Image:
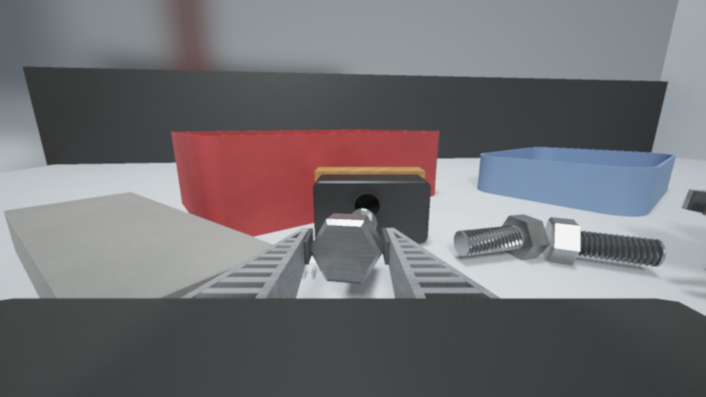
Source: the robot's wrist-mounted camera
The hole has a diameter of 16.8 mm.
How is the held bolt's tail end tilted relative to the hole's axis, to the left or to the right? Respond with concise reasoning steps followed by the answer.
Tip at (363, 222)
50 mm back along its center line: (345, 251)
If it were straight, that would be at (366, 264)
The difference has a component of 19.8 px to the left
At about 2.58 px/mm, that's 19.8 / 2.58 = 7.7 mm
Its tail end leans asin(7.7 / 50) = 9° that way, so its tip points to the right
Answer: Left

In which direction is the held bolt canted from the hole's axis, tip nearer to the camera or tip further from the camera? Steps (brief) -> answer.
Tip at (363, 222)
50 mm back along its center line: (345, 251)
If it were straight, that would be at (366, 264)
The difference has a component of 14.5 px nearer to the camera
At about 2.38 px/mm, that's 14.5 / 2.38 = 6.1 mm
Its tail end leans asin(6.1 / 50) = 7° that way, so its tip points further from the camera
Answer: Further

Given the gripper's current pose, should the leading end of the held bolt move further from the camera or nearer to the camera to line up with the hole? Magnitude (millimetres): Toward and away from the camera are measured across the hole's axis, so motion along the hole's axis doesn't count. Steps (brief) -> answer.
Tip at (363, 222), hole at (367, 206)
Gap along the axis ≈ 31.1 mm
Pushed straight in, it lands at (361, 207)
Its miss has a component of 0.7 px further from the camera
Scale that way ≈ 1.46 px/mm
Offset = 0.7 / 1.46 = 0.5 mm
Answer: 0.5 mm nearer

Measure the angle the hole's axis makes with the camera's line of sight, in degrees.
16
